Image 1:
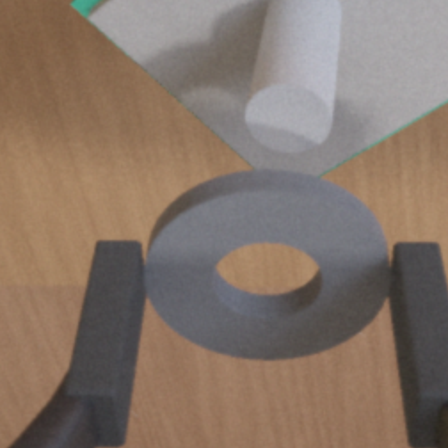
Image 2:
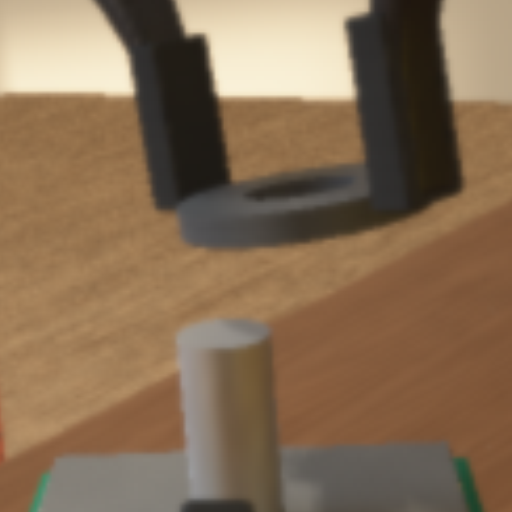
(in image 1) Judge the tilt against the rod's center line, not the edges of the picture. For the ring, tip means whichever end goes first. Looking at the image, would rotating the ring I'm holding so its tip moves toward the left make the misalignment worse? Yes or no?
Yes

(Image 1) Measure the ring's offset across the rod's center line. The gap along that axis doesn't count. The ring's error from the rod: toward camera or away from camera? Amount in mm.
Away from camera, 15.4 mm.
